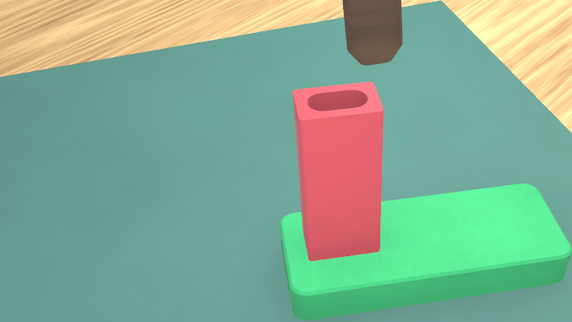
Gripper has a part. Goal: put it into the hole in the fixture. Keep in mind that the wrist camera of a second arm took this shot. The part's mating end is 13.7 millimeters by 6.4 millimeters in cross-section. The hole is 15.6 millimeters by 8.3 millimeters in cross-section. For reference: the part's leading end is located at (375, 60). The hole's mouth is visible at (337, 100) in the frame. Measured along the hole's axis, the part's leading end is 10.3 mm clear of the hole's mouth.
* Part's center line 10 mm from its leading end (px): (373, 22)
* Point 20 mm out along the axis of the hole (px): (335, 27)
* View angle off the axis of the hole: 57 degrees
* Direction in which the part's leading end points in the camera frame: [0.07, 0.71, 0.70]
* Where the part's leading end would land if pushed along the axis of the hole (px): (375, 95)
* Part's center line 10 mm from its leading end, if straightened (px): (376, 22)
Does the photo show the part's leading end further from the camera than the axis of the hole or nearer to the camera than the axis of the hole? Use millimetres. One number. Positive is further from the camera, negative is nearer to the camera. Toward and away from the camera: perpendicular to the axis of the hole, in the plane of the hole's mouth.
2.0
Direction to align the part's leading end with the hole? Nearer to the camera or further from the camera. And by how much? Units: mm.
Nearer, 2.0 mm
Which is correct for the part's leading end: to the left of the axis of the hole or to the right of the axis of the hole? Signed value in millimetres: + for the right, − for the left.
9.6
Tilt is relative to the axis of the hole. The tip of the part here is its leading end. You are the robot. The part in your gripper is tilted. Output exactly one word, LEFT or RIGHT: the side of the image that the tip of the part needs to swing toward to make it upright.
LEFT
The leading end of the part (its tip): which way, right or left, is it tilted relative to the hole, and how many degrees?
Right, 4°
